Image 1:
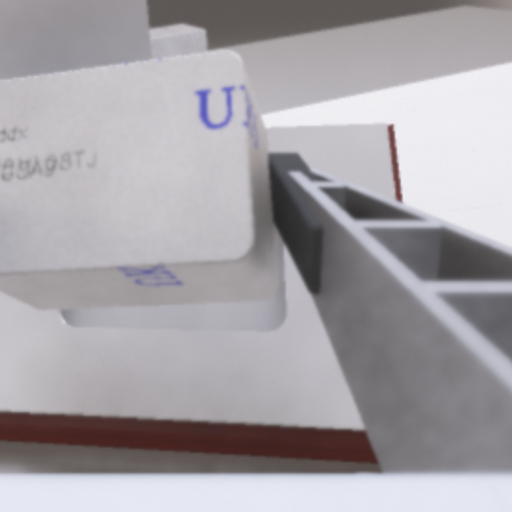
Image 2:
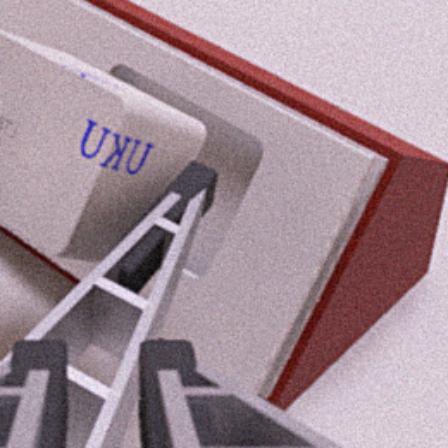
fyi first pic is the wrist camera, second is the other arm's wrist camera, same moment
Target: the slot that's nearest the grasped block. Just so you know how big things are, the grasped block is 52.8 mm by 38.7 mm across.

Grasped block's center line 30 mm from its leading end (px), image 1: (103, 163)
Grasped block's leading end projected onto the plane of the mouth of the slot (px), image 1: (168, 238)

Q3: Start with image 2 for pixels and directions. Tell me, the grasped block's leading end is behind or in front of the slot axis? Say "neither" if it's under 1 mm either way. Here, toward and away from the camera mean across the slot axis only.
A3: neither

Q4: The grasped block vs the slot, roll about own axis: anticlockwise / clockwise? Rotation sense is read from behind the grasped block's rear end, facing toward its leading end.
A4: Anticlockwise

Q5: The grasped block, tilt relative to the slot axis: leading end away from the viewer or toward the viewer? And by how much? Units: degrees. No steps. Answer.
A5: Toward, 3°

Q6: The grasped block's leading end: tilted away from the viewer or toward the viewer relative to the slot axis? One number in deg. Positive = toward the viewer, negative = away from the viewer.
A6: 3

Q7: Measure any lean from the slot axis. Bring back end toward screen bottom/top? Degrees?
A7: Toward screen bottom, 5°

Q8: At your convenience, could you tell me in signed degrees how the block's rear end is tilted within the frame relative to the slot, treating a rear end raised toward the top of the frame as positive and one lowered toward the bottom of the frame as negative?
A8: +5°
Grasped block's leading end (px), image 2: (102, 158)

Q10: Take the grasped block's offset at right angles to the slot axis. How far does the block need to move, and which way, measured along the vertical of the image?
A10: 0.9 mm toward the bottom

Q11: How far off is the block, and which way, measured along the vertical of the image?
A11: 0.9 mm toward the top
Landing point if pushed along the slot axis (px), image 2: (157, 164)
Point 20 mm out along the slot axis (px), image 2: (114, 163)
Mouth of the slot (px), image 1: (169, 242)
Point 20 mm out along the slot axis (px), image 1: (154, 223)
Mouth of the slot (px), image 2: (157, 167)
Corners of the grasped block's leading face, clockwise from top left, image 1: (42, 142), (265, 118), (280, 300), (28, 311)
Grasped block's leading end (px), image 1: (148, 213)

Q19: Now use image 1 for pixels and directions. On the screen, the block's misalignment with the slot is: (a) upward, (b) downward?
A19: (a) upward

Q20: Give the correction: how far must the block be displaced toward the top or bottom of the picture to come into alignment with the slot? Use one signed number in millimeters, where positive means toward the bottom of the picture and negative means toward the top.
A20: +0.9 mm
